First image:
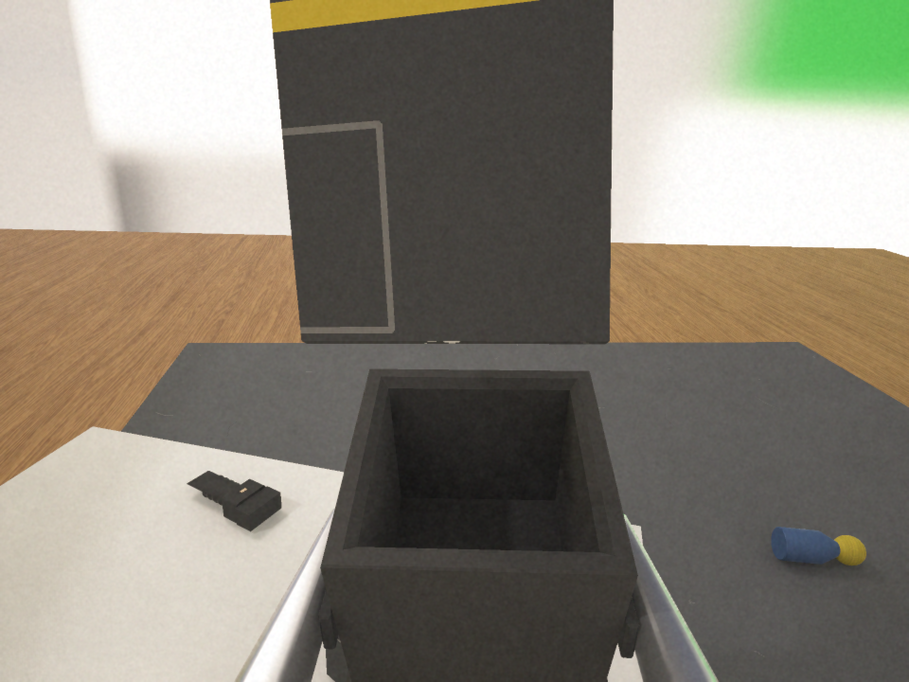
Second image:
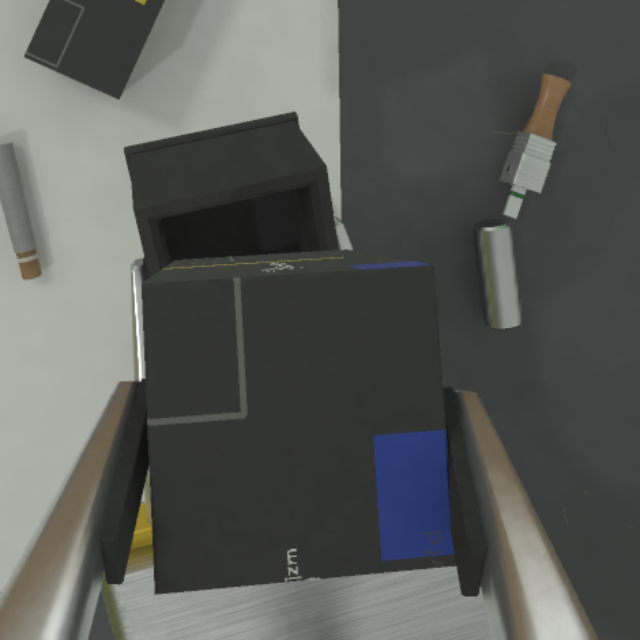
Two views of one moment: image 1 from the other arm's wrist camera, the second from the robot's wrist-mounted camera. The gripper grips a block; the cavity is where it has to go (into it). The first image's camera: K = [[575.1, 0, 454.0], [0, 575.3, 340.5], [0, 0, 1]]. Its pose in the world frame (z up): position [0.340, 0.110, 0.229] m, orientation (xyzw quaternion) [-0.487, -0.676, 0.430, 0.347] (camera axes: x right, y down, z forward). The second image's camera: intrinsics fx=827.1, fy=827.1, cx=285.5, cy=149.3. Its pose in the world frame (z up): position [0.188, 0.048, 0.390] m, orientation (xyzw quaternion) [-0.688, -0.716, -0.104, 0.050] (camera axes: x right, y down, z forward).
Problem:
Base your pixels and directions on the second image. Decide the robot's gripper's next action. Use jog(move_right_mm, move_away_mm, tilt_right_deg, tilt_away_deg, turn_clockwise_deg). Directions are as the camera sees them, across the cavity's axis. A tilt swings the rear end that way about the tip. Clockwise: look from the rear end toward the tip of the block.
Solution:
jog(1.0, -1.0, -1, 25, -9)
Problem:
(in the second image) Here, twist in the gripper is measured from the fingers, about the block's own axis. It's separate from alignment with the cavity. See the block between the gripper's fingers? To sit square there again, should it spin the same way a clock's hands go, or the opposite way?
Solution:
It should spin the same way as a clock's hands, by 5°.
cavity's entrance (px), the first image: x=478, y=451
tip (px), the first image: x=473, y=319
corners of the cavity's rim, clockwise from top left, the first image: x=387, y=382, x=570, y=383, x=601, y=545, x=355, y=540
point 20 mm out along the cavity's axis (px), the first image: x=478, y=377
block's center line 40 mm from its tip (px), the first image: x=465, y=69
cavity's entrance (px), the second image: x=248, y=273
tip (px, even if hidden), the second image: x=266, y=341
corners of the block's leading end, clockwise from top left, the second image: x=177, y=261, x=344, y=251, x=355, y=421, x=185, y=435
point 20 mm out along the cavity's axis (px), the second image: x=259, y=309
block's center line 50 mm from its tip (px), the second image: x=280, y=378
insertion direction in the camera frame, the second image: [-0.20, -0.32, 0.93]
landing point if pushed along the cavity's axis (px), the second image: x=245, y=277
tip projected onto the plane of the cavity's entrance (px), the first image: x=473, y=455
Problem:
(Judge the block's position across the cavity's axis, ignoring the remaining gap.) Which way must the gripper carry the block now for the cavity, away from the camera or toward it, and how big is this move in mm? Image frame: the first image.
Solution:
Away from the camera, 1.1 mm.
